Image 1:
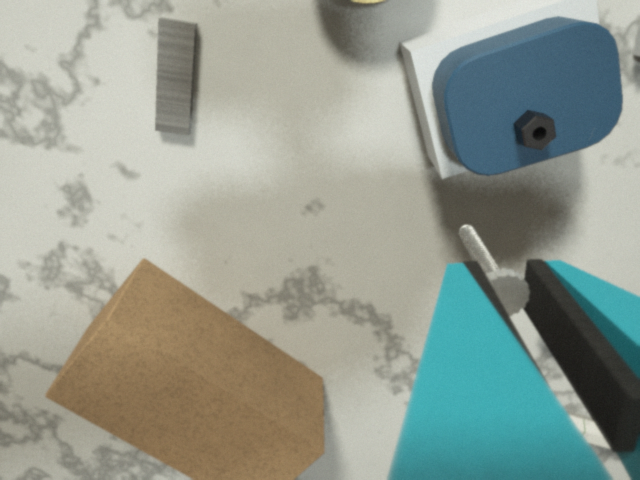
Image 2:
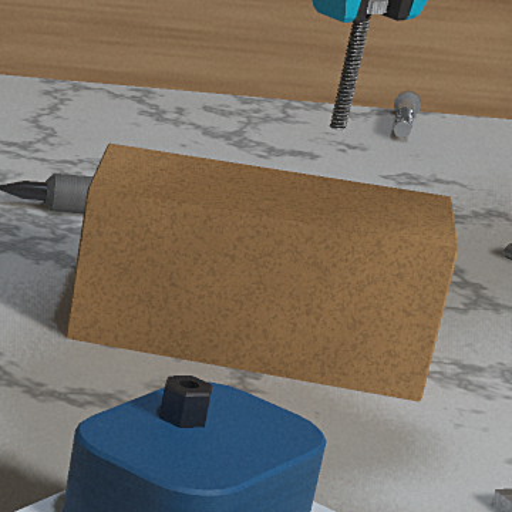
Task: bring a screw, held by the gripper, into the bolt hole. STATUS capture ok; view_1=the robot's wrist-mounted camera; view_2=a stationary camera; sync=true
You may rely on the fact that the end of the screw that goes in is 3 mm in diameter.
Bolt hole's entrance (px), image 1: (539, 133)
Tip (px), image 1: (466, 231)
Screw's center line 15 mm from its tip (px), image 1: (489, 270)
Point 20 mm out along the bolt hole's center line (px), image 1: (573, 158)
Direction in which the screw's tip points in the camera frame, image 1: [0.00, -0.42, 0.91]
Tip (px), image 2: (337, 128)
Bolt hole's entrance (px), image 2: (189, 384)
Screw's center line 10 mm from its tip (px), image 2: (350, 72)
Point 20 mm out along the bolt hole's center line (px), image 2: (208, 278)
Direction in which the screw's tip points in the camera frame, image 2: [-0.09, 0.90, 0.43]
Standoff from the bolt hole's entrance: 42.9 mm
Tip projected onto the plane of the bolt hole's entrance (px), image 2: (290, 352)
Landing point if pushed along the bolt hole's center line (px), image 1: (425, 160)
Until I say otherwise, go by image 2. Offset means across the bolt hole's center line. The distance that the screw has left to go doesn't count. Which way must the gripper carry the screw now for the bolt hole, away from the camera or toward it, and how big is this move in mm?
Toward the camera, 23.2 mm.
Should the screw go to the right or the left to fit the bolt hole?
It should go to the left.
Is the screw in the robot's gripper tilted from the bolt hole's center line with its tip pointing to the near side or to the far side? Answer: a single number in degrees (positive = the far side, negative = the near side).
+0.6
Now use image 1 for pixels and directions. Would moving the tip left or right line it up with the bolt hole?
Right
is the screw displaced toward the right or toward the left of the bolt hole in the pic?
toward the left
